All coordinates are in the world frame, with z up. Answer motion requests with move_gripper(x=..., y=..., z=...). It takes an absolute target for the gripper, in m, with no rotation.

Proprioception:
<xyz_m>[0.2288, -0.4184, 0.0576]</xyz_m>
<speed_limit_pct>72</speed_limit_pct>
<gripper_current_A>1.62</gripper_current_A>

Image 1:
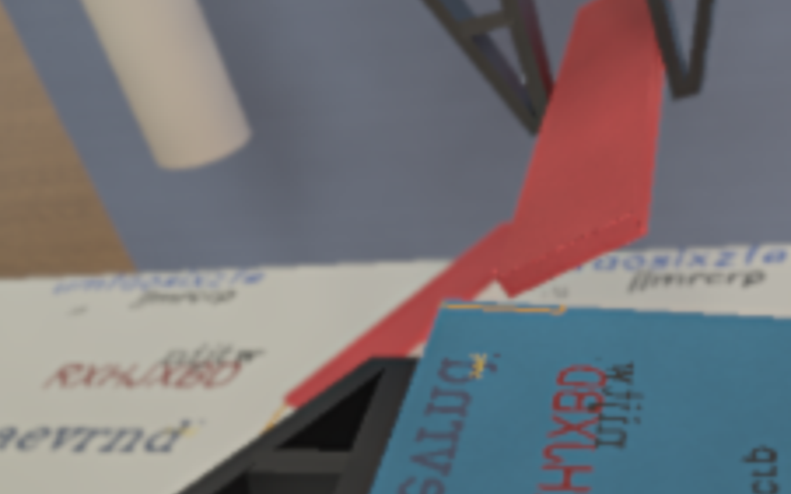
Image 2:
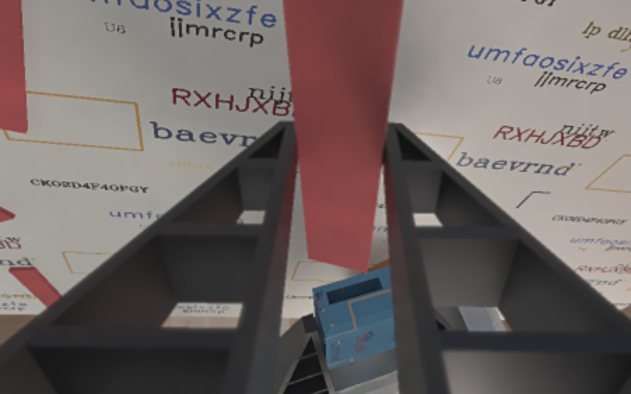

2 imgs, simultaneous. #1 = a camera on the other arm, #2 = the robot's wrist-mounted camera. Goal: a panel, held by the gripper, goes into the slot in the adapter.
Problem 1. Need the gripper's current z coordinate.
0.0576 m

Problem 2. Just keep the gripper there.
move_gripper(x=0.2288, y=-0.4184, z=0.0576)

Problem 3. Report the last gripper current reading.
1.62 A
